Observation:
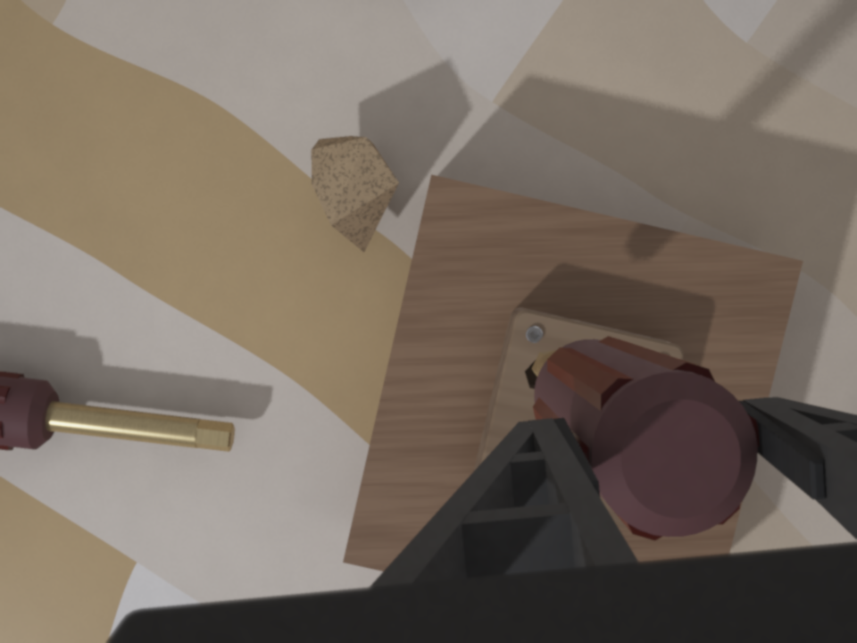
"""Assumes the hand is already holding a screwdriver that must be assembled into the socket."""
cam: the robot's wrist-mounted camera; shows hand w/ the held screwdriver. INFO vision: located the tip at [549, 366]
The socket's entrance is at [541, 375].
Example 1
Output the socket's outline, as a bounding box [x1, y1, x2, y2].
[525, 358, 558, 391]
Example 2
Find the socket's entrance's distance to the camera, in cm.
26.4 cm
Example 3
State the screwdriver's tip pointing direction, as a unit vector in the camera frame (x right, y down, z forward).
[-0.01, -0.05, 1.00]
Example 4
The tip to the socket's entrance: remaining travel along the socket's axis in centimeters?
Can't tell exactly from nearly end-on: about 0.3 to 3 cm. A side view would help.
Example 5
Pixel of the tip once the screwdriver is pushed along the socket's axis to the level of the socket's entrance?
[540, 358]
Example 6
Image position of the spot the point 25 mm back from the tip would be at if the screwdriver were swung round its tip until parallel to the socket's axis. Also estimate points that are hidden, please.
[564, 379]
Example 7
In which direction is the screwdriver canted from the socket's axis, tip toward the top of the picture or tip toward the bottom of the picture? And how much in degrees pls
down, 1°
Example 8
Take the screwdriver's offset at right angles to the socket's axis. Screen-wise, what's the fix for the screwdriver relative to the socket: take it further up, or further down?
Take it further down on the screen.
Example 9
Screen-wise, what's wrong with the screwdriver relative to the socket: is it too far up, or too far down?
It's too far up on the screen.
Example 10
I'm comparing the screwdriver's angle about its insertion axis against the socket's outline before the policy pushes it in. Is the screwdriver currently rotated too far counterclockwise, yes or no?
Yes.
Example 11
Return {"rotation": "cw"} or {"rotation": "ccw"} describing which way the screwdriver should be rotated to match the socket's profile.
{"rotation": "cw"}
